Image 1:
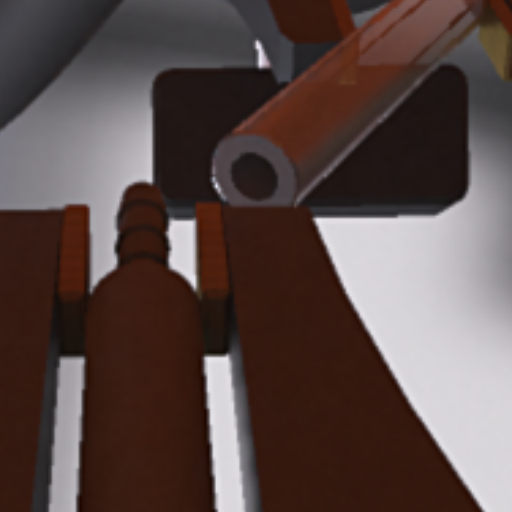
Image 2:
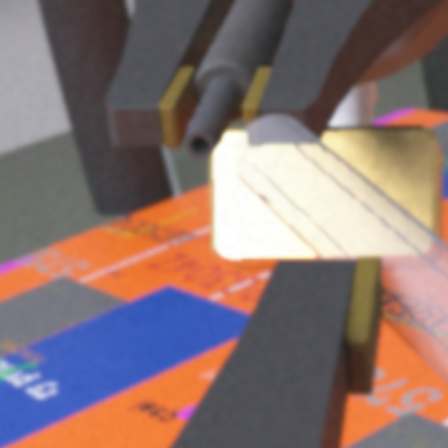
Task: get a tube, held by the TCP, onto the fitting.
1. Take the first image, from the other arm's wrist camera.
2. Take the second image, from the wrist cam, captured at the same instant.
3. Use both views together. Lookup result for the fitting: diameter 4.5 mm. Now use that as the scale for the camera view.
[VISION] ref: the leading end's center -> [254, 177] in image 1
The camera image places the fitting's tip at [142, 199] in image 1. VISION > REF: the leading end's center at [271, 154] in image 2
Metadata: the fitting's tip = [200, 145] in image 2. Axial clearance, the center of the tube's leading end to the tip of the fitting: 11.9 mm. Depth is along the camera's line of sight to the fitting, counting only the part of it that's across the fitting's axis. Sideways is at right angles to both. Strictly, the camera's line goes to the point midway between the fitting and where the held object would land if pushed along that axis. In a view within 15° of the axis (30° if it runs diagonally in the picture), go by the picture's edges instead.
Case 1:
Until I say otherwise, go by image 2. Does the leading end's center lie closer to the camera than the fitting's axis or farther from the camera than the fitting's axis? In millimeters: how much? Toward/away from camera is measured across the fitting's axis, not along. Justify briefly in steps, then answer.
Leading end at [271, 154], fitting at [200, 145]
Gap along the axis ≈ 11.9 mm
Pushed straight on, it lands at [285, 113]
Its miss has a component of 63.5 px closer to the camera
Scale that way ≈ 7.85 px/mm
Offset = 63.5 / 7.85 = 8.1 mm
So: closer, 8.1 mm

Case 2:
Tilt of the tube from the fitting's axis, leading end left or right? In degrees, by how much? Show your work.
Leading end at [271, 154]
30 mm back along its center line: [398, 267]
If it were straight, that would be at [225, 286]
The difference has a component of 152.5 px right
At about 11.09 px/mm, that's 152.5 / 11.09 = 13.8 mm
Its back end leans asin(13.8 / 30) = 27° that way, so its leading end points left
So: left, 27°
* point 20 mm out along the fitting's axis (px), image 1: [140, 105]
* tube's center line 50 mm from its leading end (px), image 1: [440, 10]
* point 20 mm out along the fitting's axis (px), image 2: [165, 218]
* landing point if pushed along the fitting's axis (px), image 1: [264, 238]

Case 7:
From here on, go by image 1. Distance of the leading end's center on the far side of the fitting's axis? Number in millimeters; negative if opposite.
4.8

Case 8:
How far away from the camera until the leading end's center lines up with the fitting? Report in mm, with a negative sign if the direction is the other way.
-4.8
